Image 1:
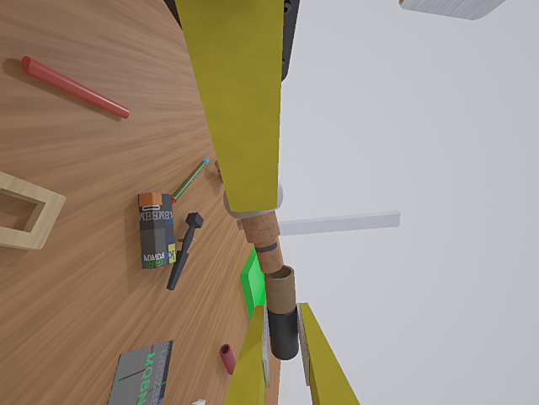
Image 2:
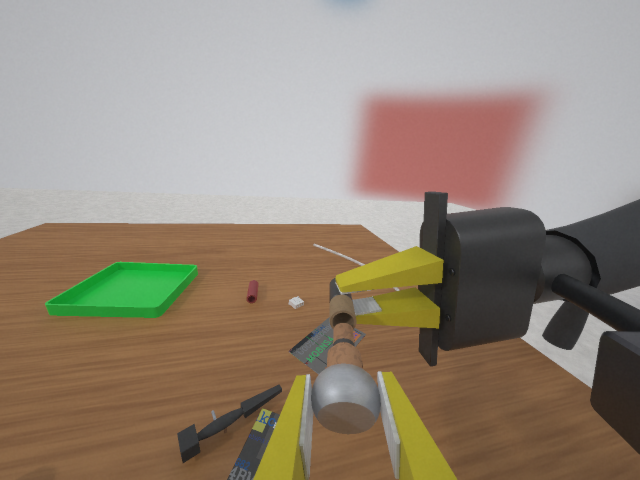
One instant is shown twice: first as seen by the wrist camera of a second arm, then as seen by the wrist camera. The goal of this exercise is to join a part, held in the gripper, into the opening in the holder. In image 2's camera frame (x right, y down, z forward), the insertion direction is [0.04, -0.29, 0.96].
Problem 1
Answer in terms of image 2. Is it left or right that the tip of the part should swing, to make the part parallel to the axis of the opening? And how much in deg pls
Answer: left, 3 degrees

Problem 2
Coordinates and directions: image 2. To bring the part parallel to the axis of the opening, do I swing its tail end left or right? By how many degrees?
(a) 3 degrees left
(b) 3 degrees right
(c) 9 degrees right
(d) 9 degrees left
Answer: b

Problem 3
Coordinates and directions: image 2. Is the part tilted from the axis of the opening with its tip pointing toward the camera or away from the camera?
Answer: toward

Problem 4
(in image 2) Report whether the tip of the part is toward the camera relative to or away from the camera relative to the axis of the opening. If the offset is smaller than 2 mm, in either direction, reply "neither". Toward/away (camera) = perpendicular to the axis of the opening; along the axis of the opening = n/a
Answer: away

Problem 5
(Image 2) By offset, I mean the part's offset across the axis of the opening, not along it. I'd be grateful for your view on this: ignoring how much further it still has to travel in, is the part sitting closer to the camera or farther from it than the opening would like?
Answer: farther
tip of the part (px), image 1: (271, 268)
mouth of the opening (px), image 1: (278, 271)
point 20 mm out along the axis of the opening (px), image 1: (276, 234)
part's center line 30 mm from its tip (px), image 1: (257, 212)
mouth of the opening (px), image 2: (343, 322)
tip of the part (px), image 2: (343, 329)
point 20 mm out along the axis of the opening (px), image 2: (345, 346)
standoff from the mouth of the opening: 2 mm
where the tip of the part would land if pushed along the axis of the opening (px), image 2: (343, 327)
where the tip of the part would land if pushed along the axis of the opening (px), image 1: (272, 272)
